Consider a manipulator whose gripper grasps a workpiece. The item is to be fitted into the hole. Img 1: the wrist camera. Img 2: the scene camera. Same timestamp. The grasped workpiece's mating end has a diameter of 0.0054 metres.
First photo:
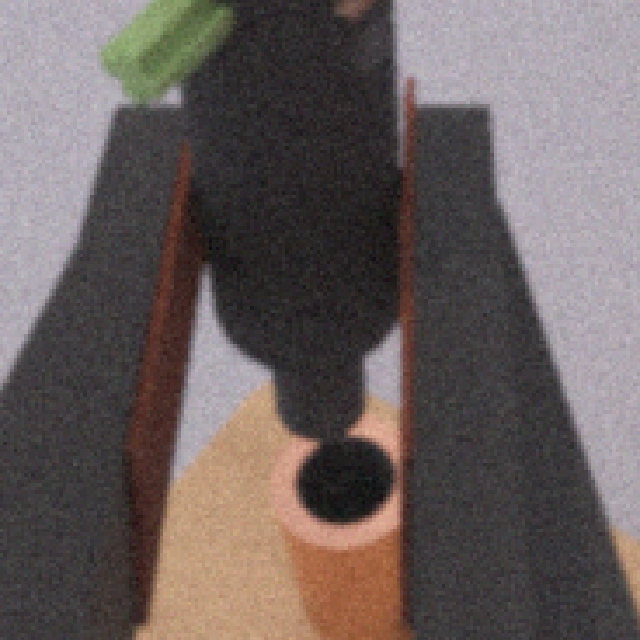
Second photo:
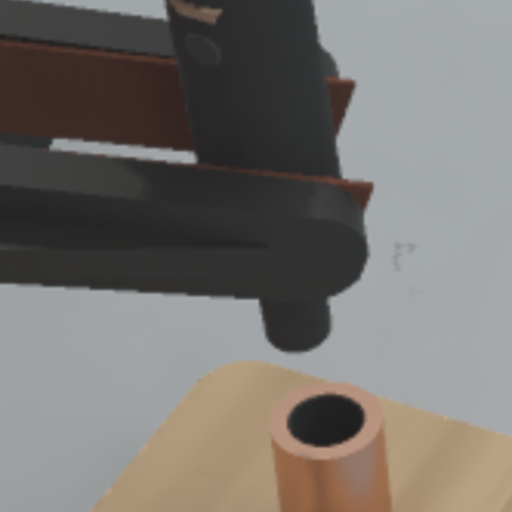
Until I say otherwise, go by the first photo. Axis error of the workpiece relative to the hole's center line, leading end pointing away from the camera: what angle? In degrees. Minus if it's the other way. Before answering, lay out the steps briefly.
If it were straight, the workpiece would be seen about 35° from end-on
It's seen about 32° from end-on
Its top leans 35 - 32 = 3° nearer to the camera, so its leading end points further from the camera
=> +3

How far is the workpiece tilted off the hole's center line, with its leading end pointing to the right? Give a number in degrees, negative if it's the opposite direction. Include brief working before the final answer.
Leading end at (321, 403)
30 mm back along its center line: (288, 72)
If it were straight, that would be at (237, 53)
The difference has a component of 44.7 px to the right
At about 20.43 px/mm, that's 44.7 / 20.43 = 2.2 mm
Its top leans asin(2.2 / 30) = 4° that way, so its leading end points to the left
=> -4

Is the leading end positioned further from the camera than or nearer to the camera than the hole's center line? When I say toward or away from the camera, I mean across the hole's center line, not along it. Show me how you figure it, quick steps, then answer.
The first photo: leading end at (321, 403), hole at (345, 479)
The second photo: leading end at (298, 329), hole at (326, 420)
Let g be the gap along the axis, d the offset away from the first photo's camera, and s the offset to the right in the first photo
s ≈ -0.3 mm
In the first photo it looks 4.5 mm out along the axis: 0.55 g + 0.84 d = 4.5
In the second photo it looks -1.4 mm across the axis (right is positive): 0.97 d + 0.26 s = -1.4
Solving: g = 10.3 mm, d = -1.4 mm
=> Nearer
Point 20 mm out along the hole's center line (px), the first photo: (298, 280)
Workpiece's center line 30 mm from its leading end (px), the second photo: (249, 58)
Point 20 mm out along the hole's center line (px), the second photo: (305, 234)
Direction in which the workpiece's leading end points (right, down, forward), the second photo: [0.02, 0.72, 0.69]
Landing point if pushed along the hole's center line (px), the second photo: (309, 422)
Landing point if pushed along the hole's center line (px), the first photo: (344, 499)
